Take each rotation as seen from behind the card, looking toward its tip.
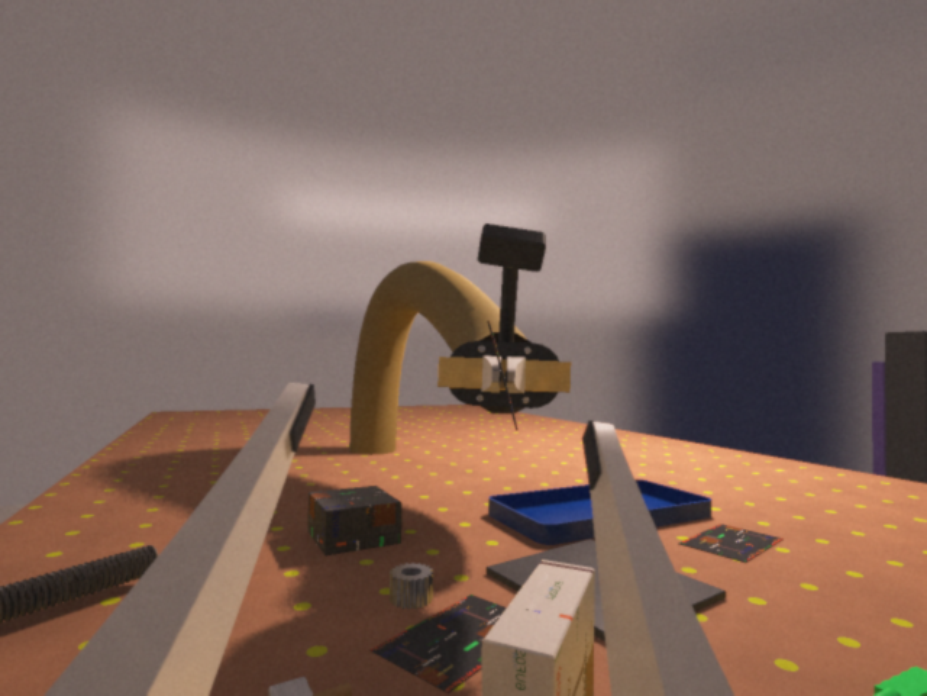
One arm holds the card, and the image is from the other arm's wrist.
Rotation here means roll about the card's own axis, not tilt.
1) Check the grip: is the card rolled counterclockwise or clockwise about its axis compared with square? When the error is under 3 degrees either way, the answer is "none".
Clockwise
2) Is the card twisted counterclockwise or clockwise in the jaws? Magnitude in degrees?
17 degrees clockwise
